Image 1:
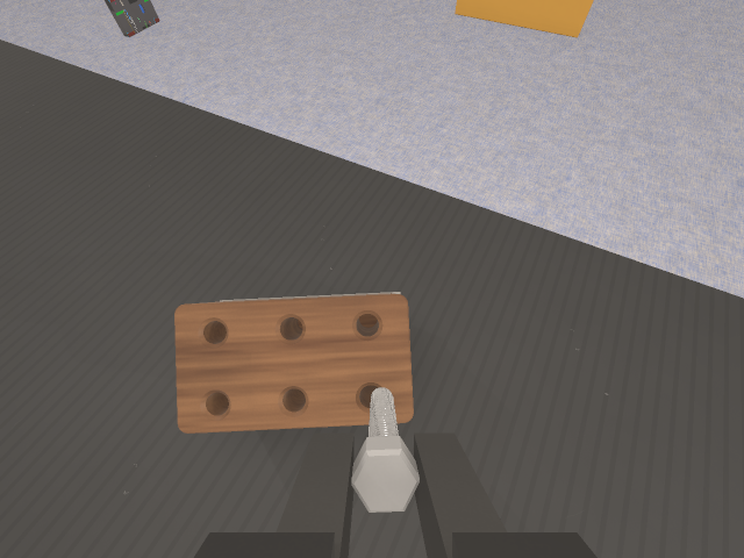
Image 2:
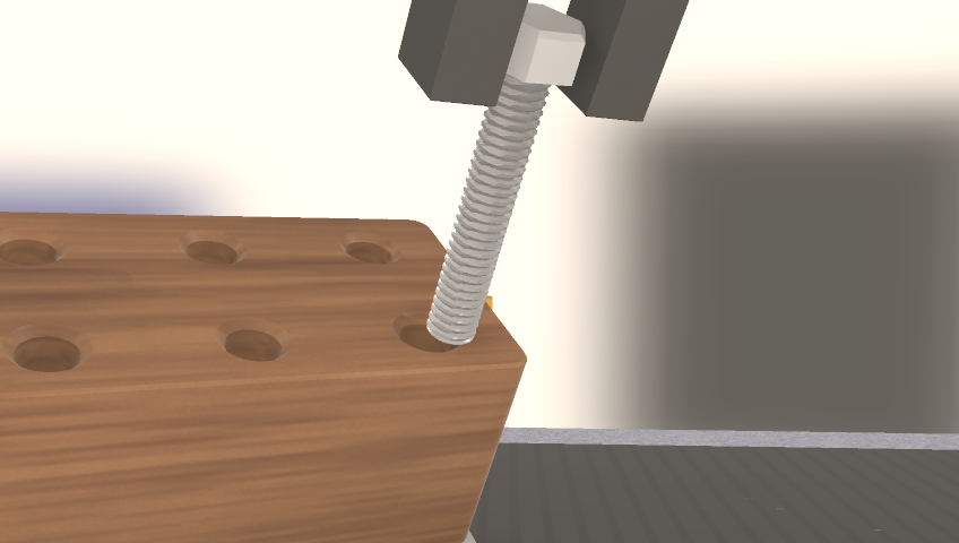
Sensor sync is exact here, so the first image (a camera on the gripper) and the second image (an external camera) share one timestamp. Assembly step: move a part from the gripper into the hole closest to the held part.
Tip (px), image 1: (381, 398)
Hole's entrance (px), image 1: (370, 397)
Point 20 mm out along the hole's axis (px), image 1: (370, 411)
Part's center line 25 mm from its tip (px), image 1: (382, 416)
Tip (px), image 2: (450, 331)
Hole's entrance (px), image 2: (427, 331)
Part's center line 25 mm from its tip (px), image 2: (476, 239)
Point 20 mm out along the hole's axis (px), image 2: (448, 257)
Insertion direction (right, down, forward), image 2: [-0.26, 0.85, 0.47]
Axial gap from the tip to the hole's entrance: 0.3 mm
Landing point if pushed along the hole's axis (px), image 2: (449, 332)
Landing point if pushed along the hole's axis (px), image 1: (381, 398)

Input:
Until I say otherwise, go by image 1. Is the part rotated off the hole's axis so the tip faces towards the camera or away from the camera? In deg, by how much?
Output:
1° towards

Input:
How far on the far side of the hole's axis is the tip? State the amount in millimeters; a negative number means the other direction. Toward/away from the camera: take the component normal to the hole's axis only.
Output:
0.4
